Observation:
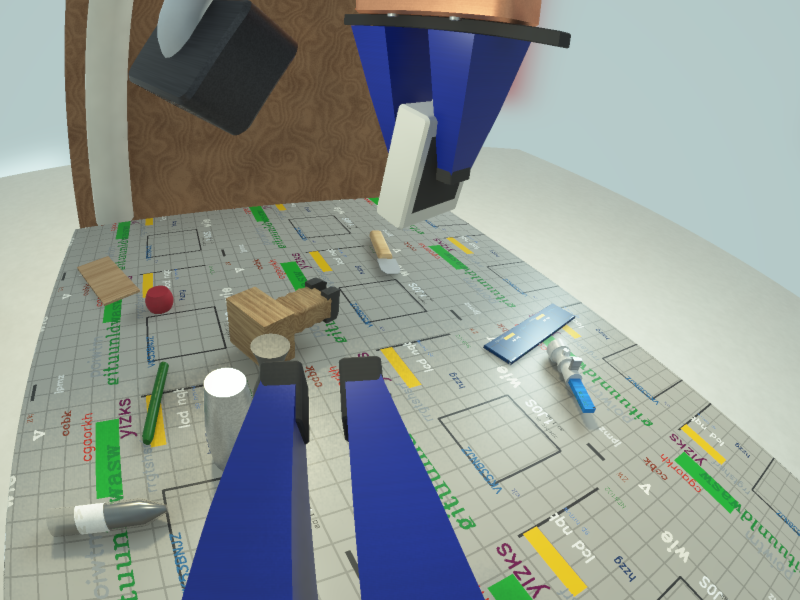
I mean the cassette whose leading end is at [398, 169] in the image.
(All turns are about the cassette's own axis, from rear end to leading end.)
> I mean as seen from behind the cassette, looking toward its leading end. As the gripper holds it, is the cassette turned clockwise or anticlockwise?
Anticlockwise
